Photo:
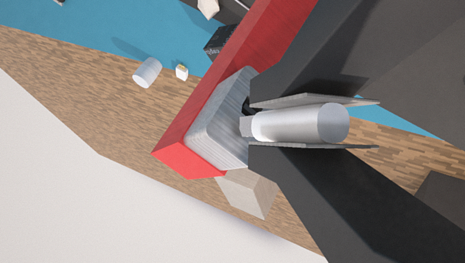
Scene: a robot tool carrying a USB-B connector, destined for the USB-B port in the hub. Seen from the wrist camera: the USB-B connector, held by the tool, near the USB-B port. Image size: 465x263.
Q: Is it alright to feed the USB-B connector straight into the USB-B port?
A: Not yet. Swing the USB-B connector's back end 6° up in the image and 9° away from the camera, pivoting on its tip. Turn it 34° clockwise, as seen from its back end. Move the USB-B connector 6 mm up in the image and 7 mm away from the camera. Then guide it straight in.
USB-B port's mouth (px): (251, 109)
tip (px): (248, 127)
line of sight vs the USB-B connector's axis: 26°
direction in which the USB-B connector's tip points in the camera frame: [-0.39, 0.01, 0.92]
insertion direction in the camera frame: [-0.48, 0.17, 0.86]
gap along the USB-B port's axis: 4 mm
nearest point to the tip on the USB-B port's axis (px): (256, 107)
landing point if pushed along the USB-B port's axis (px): (243, 129)
